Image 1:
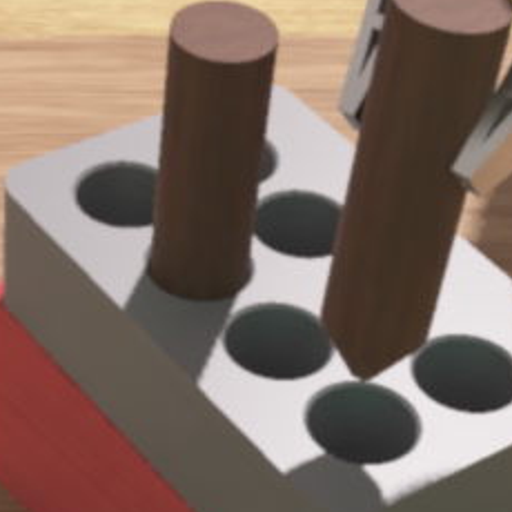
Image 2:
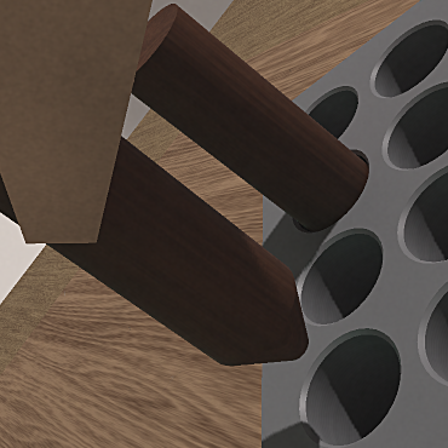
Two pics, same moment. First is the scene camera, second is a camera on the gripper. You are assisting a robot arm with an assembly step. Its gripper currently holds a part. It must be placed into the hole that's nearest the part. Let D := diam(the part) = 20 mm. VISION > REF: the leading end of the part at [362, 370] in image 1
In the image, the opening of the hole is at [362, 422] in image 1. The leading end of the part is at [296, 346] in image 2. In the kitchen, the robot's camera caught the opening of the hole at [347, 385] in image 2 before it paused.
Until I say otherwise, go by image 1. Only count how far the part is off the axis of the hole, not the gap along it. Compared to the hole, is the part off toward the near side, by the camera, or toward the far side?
Toward the far side, 0.7 mm.
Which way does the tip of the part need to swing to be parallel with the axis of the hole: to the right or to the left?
right
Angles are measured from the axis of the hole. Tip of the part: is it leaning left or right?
Left.
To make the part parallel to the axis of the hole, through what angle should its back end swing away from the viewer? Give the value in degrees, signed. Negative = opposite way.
-1.2
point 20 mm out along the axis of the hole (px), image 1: [378, 343]
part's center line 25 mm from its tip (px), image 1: [388, 265]
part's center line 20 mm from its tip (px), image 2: [216, 287]
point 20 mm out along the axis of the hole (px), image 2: [267, 330]
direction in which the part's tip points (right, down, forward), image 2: [0.74, 0.57, 0.35]
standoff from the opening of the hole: 12.1 mm
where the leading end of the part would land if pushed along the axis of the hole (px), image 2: [343, 379]
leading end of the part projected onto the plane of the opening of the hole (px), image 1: [353, 417]
